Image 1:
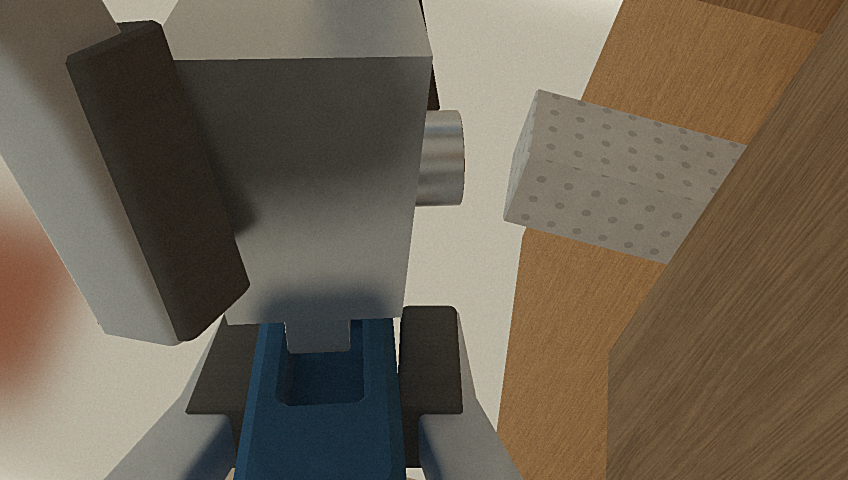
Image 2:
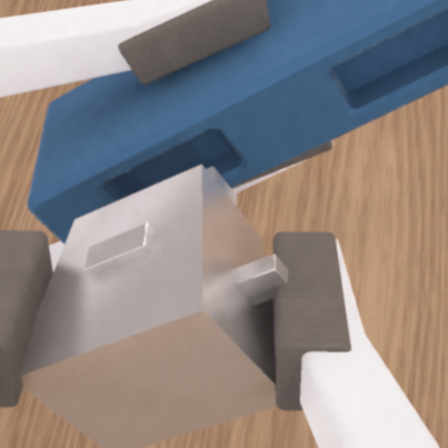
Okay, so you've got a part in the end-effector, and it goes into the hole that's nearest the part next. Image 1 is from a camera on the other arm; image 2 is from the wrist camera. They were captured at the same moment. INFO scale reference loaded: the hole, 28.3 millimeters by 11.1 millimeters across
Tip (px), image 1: (322, 295)
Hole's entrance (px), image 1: (325, 335)
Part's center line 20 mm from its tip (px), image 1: (313, 177)
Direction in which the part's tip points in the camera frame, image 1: [-0.02, 0.82, 0.57]
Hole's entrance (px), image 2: (171, 177)
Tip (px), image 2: (171, 201)
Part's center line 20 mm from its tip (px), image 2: (163, 279)
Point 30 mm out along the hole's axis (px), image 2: (170, 286)
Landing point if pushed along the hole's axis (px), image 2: (171, 177)
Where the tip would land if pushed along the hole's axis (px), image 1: (325, 335)
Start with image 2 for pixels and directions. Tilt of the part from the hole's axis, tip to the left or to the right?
Right
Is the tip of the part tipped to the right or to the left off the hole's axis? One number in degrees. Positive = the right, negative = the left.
3
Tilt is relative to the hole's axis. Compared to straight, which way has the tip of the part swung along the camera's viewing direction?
Toward the camera
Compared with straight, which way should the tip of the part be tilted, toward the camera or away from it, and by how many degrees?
Away from the camera, 3°
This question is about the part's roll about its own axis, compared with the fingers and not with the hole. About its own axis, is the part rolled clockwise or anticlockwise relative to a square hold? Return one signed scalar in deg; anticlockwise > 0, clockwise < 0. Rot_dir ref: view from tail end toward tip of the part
30
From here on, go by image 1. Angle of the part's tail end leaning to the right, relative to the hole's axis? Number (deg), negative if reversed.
0
